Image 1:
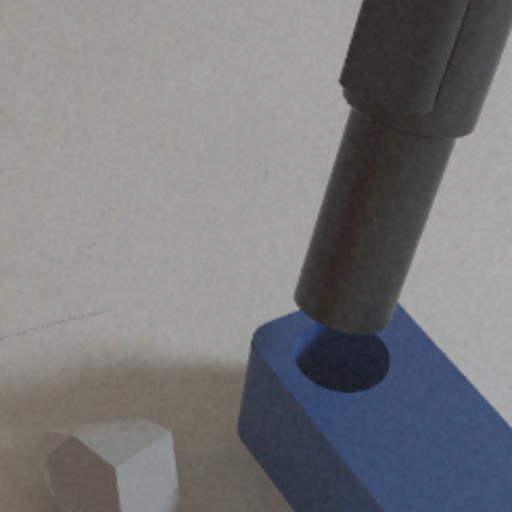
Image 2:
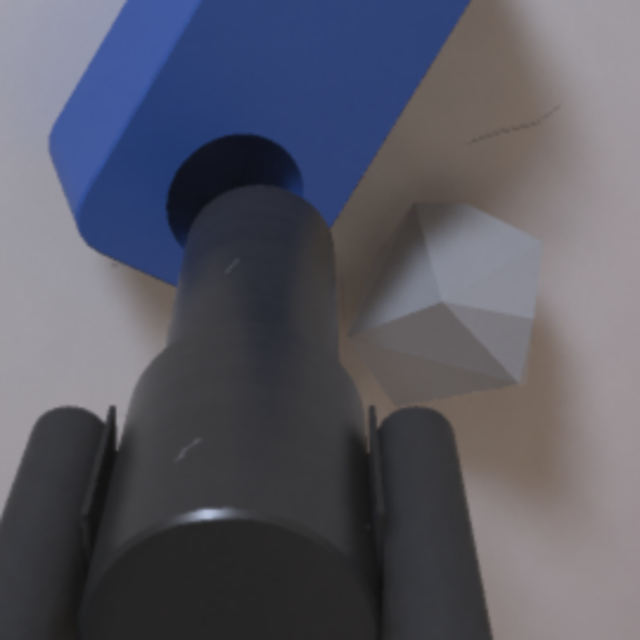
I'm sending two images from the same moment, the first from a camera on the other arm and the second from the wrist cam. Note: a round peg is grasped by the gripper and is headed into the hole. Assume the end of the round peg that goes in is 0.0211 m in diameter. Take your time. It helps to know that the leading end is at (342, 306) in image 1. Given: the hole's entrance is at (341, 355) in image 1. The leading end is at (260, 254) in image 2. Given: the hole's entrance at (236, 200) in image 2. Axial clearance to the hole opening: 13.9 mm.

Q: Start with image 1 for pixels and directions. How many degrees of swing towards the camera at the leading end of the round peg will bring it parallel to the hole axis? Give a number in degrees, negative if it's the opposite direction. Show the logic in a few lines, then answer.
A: If it were straight, the round peg would be seen about 45° from end-on
It's seen about 62° from end-on
Its tail end leans 62 - 45 = 17° further from the camera, so its leading end points nearer to the camera
So: -17

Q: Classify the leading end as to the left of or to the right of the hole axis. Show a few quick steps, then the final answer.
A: Leading end at (342, 306), hole at (341, 355)
Gap along the axis ≈ 13.9 mm
Pushed straight in, it lands at (331, 350)
Its miss has a component of 11.3 px to the left
Scale that way ≈ 4.6 px/mm
Offset = 11.3 / 4.6 = 2.5 mm
So: left

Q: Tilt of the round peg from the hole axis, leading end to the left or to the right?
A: left
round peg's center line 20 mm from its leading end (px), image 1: (370, 222)
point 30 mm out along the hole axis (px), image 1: (367, 256)
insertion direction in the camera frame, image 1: [-0.05, 0.62, 0.79]
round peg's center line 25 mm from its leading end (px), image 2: (253, 341)
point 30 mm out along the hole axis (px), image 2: (295, 287)
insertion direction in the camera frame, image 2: [-0.31, -0.29, 0.91]
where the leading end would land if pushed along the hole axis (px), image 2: (235, 216)
